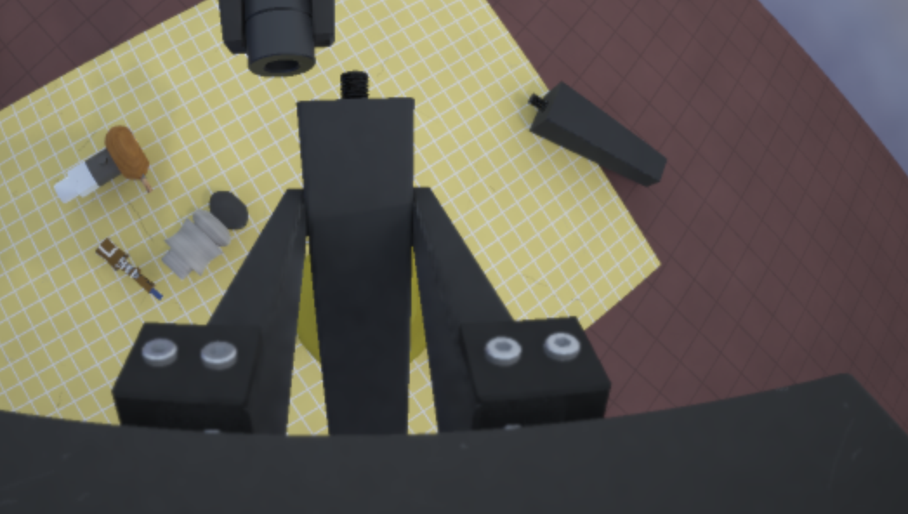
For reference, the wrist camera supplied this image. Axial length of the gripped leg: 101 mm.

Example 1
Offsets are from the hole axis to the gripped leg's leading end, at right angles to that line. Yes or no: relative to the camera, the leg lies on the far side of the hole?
Yes
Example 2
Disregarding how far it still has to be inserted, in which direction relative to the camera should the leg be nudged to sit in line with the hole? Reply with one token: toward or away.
toward
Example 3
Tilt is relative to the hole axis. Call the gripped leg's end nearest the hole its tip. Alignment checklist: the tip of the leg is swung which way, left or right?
right
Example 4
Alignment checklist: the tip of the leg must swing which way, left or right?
left
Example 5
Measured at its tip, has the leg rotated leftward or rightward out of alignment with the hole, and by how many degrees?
Rightward, 4°
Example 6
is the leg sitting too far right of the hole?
yes
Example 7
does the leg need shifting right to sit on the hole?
no
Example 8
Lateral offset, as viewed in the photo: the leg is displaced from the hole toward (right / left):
Right
